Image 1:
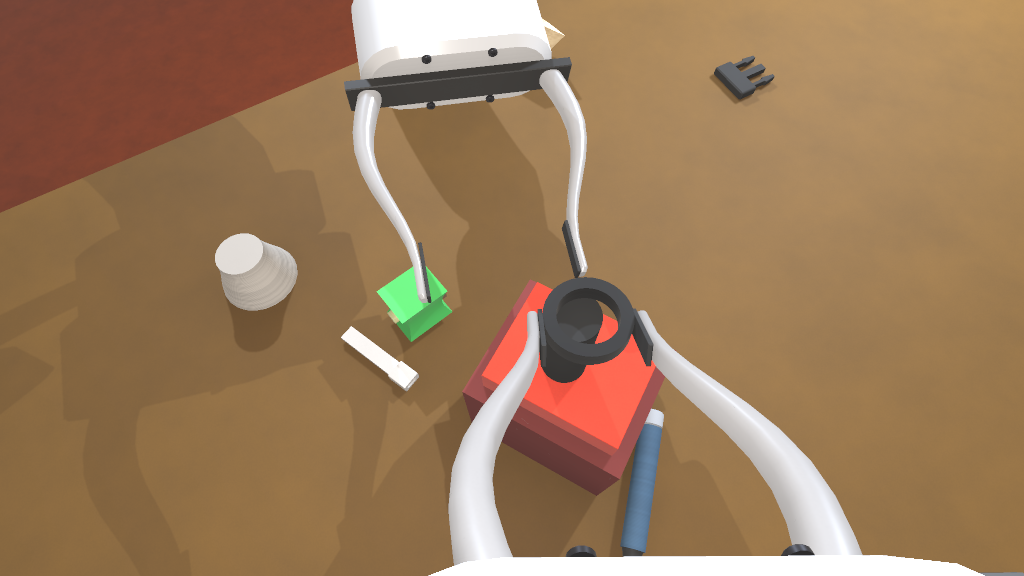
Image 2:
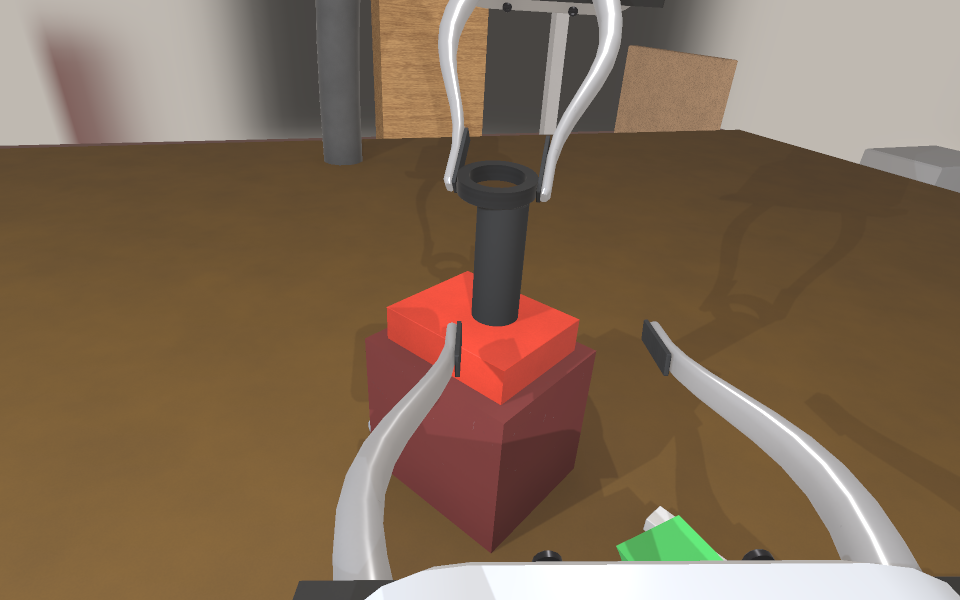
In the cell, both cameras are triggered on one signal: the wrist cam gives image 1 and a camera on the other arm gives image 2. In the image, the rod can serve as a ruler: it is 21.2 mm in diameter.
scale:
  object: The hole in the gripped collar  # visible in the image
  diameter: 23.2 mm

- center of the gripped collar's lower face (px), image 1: [586, 324]
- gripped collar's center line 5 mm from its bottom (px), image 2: [497, 180]

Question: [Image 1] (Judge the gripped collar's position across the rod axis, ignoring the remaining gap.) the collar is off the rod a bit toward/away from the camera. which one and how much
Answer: toward, 3.1 mm

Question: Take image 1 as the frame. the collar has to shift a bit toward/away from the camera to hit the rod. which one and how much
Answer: away, 3.1 mm
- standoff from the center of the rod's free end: 2.1 mm

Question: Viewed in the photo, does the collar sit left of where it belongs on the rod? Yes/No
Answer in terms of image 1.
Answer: No

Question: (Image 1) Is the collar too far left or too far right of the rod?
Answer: right
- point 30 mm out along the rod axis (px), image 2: [509, 124]
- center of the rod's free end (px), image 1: [575, 315]
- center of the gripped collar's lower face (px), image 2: [496, 191]

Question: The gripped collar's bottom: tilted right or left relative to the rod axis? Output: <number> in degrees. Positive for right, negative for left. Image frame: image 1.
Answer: 3
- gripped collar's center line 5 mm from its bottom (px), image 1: [587, 317]

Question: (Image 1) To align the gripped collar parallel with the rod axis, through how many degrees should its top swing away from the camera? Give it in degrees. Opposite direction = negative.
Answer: -6

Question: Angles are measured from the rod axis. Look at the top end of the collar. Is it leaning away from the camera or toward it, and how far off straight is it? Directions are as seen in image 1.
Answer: Away from the camera, 6 degrees
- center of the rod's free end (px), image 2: [503, 201]
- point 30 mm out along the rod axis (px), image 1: [584, 279]
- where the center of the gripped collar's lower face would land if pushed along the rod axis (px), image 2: [496, 196]
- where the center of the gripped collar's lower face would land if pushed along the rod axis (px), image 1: [585, 326]
